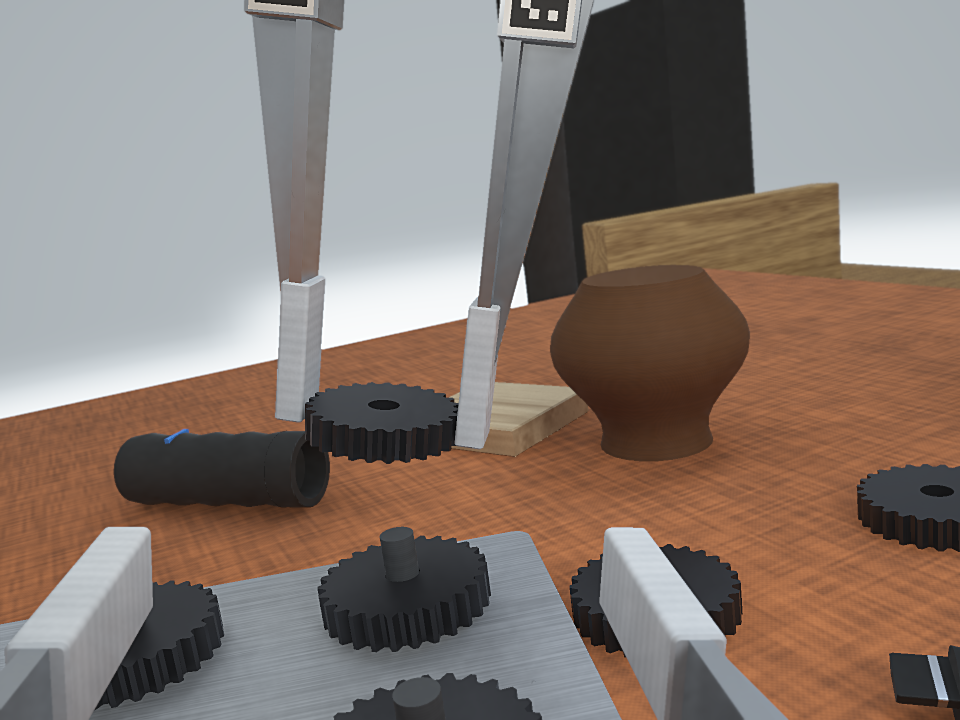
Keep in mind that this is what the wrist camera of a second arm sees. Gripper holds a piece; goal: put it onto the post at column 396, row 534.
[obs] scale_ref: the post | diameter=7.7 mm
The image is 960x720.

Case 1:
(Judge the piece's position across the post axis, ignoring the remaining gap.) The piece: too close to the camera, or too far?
Too far

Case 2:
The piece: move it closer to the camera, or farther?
Closer

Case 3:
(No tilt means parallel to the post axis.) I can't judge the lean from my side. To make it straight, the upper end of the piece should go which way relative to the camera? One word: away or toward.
away

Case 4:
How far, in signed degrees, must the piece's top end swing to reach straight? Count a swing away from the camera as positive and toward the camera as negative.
+4°

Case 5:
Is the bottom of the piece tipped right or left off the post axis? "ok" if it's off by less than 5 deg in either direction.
Left

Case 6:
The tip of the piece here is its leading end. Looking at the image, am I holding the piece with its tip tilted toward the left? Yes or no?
Yes
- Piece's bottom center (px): (382, 434)
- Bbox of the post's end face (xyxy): [379, 526, 413, 541]
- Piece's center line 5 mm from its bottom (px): (383, 415)
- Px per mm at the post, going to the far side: 1.8
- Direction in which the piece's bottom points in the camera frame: [-0.06, 0.96, 0.26]
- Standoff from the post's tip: 15 mm
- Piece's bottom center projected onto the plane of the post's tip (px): (391, 490)
